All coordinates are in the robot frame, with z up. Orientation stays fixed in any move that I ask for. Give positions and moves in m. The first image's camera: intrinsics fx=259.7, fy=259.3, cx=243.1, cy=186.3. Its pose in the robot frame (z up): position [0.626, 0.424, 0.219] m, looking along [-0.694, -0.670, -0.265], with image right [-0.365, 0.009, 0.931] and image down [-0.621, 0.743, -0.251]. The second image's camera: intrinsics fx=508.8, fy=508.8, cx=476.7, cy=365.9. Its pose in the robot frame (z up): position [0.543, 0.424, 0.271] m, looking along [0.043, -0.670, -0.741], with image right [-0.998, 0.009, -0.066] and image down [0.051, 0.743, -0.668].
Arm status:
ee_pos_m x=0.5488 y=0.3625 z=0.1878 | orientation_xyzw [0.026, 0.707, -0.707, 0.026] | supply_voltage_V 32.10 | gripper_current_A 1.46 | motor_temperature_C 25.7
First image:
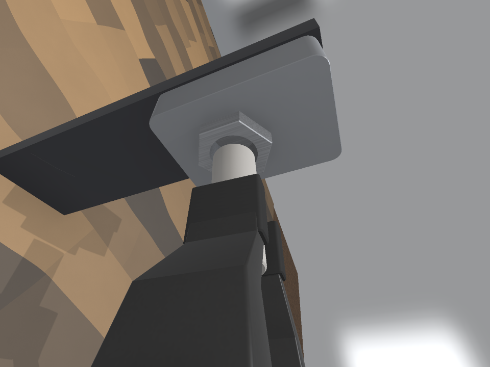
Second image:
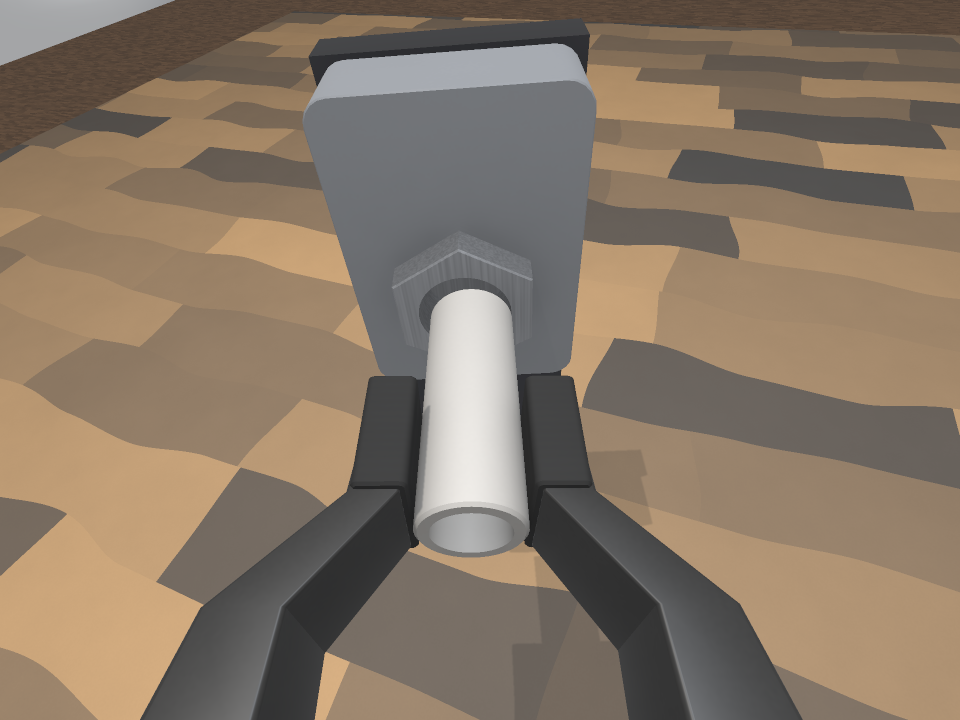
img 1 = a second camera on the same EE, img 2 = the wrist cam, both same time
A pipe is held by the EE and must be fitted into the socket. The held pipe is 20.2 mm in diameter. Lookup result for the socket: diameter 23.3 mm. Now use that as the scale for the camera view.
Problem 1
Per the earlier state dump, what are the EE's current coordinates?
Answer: x=0.5488 y=0.3625 z=0.1878

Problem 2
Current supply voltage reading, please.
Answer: 32.10 V

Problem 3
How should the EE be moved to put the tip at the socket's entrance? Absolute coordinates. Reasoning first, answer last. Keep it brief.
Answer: Now at x=0.5488 y=0.3625 z=0.1878
Move by x=0.0015 y=-0.0022 z=0.0005
x: 0.5488 + 0.0015 = 0.5503
y: 0.3625 - 0.0022 = 0.3603
z: 0.1878 + 0.0005 = 0.1883
So: x=0.5503 y=0.3603 z=0.1883
